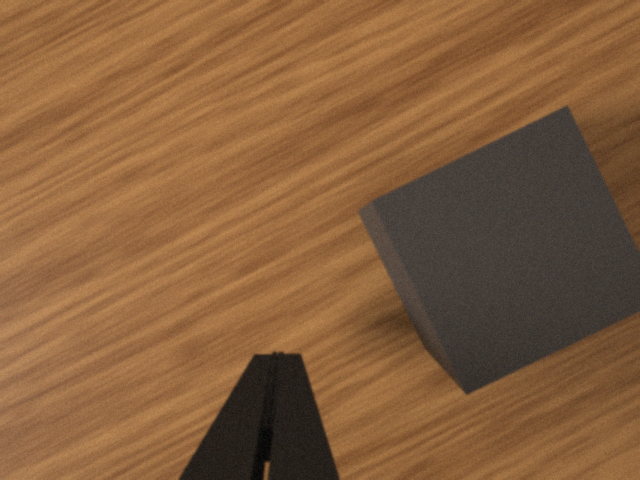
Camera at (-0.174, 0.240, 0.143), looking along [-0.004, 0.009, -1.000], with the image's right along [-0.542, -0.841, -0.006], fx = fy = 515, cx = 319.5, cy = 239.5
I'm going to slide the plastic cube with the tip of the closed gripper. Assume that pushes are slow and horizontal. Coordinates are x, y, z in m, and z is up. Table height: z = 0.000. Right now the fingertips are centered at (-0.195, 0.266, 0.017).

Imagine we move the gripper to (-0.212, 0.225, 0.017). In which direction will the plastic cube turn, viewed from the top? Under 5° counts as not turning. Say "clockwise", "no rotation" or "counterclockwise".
counterclockwise

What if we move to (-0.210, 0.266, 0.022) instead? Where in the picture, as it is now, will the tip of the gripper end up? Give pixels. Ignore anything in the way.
(311, 425)

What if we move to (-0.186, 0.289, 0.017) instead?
(182, 385)
